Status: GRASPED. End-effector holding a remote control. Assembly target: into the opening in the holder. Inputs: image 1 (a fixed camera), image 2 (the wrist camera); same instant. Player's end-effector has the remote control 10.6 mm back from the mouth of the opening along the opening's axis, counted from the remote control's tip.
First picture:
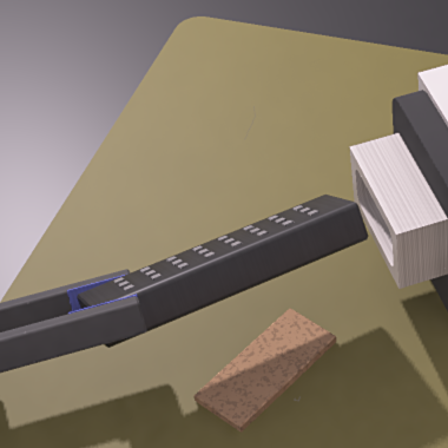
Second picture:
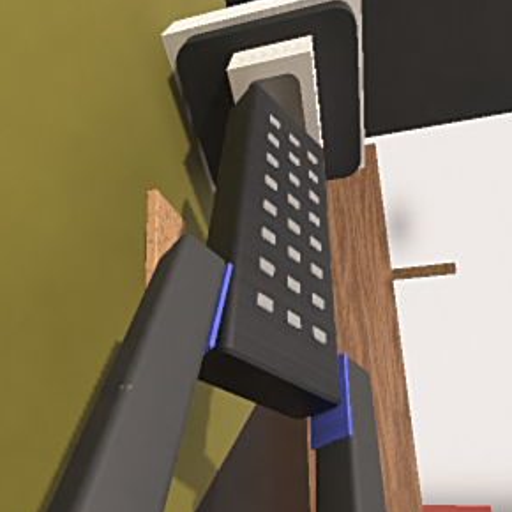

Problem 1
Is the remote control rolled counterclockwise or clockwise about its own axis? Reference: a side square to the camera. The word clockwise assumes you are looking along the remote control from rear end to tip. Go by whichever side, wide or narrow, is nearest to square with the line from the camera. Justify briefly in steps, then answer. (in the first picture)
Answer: Across its tip, its midline runs from (341, 198) to (352, 232)
Square to the camera, that would run from (340, 198) to (354, 232)
So it's rolled about 13° clockwise
Answer: Clockwise
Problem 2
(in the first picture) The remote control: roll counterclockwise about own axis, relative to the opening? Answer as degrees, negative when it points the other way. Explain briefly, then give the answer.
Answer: Across its tip, its midline runs from (341, 198) to (352, 232)
Matched to the opening, that would run from (346, 202) to (348, 228)
So it's rolled about 35° counterclockwise
Answer: 35
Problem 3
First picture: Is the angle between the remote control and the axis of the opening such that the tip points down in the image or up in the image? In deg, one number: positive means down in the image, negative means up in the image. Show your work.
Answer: Tip at (347, 215)
50 mm back along its center line: (243, 258)
If it were straight, that would be at (237, 247)
The difference has a component of 11.6 px down in the image
At about 2.34 px/mm, that's 11.6 / 2.34 = 5.0 mm
Its rear end leans asin(5.0 / 50) = 6° that way, so its tip points up in the image
Answer: -6
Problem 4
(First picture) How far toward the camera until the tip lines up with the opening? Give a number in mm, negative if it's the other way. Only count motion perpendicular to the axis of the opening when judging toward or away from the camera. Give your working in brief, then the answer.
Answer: The first picture: tip at (347, 215), opening at (374, 217)
The second picture: tip at (277, 132), opening at (281, 135)
Let g be the gap along the axis, d the offset away from the first picture's camera, and s the offset downward in the first picture
s ≈ -4.0 mm
In the first picture it looks 11.1 mm out along the axis: 0.98 g + 0.21 d = 11.1
In the second picture it looks -1.4 mm across the axis (right is positive): -0.9 d - 0.44 s = -1.4
Solving: g = 10.6 mm, d = 3.5 mm
Answer: 3.5
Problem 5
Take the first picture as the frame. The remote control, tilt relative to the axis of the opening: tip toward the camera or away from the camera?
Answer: Away
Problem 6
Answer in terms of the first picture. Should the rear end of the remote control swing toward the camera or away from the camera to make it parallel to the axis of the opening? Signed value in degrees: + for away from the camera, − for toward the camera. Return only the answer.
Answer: 6
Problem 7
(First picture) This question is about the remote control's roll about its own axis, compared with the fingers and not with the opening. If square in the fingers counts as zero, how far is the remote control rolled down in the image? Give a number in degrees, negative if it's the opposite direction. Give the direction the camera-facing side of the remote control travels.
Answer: 0
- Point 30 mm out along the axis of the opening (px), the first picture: (309, 236)
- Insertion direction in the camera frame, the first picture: [0.94, -0.29, 0.21]
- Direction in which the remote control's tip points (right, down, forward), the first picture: [0.88, -0.38, 0.30]
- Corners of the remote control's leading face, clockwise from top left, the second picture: (255, 82), (323, 150), (296, 173), (229, 113)
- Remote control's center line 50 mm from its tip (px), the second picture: (274, 211)
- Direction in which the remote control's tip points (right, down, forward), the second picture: [0.04, -0.84, 0.55]
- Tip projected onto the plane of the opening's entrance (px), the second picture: (279, 122)
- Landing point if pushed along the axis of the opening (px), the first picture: (369, 209)
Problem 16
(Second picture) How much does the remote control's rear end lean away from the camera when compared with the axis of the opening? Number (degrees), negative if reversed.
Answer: 8
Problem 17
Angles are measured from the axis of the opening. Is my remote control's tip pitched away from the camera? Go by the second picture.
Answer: No.
